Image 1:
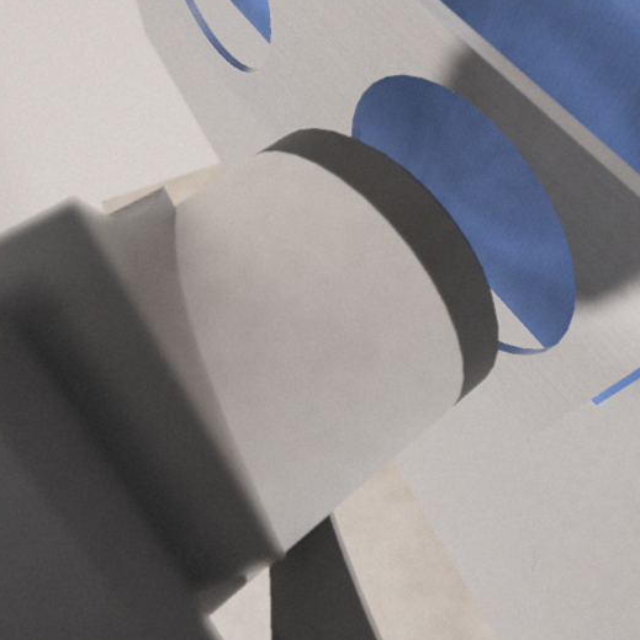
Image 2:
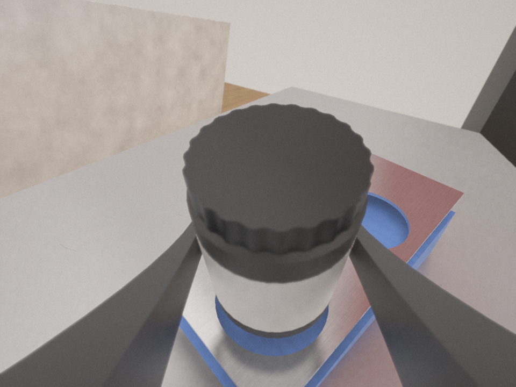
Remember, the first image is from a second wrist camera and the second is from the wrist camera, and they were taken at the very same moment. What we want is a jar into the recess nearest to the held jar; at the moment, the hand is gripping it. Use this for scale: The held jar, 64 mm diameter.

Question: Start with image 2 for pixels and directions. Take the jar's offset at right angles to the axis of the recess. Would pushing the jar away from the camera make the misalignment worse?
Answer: Yes

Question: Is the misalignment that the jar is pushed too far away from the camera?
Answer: Yes

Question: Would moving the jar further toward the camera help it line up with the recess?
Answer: Yes

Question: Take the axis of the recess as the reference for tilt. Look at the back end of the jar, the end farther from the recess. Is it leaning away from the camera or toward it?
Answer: Toward it

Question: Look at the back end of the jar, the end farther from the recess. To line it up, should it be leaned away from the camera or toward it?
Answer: Away

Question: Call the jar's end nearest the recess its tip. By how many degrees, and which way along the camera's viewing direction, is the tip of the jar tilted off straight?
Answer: 9° away from the camera
